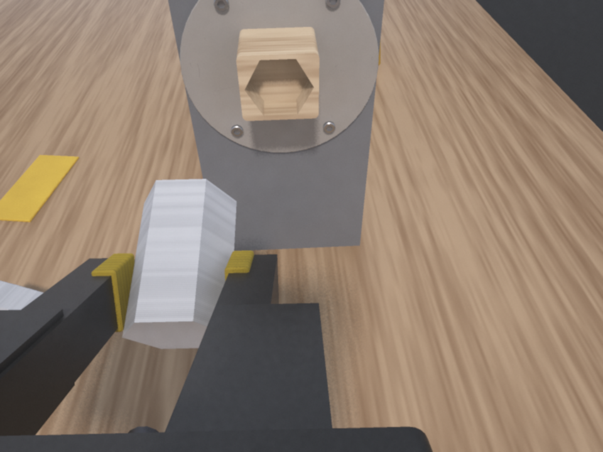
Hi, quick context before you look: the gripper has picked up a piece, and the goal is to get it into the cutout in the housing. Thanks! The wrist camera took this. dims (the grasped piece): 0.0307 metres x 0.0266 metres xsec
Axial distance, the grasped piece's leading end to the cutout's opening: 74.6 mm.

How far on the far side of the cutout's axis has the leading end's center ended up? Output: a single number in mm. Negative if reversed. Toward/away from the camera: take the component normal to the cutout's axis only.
6.7
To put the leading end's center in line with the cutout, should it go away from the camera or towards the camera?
Towards
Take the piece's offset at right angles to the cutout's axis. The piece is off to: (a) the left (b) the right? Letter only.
a
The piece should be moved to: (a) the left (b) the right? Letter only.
b
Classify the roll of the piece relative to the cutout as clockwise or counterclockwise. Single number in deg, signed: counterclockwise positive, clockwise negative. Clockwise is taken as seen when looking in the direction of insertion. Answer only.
0
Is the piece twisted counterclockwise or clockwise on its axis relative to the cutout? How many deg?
0°
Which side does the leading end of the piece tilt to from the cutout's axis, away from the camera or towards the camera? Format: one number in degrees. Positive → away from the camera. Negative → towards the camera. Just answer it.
-18
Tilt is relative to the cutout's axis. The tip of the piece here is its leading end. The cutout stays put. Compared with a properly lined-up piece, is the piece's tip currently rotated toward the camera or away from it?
The tip is rotated 18° toward the camera.
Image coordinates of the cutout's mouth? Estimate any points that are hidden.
(279, 88)
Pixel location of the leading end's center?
(190, 202)
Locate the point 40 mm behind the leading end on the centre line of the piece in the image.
(177, 319)
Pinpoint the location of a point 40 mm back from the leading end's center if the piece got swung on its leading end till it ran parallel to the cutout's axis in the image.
(172, 298)
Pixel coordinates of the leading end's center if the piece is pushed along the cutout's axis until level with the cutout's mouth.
(210, 94)
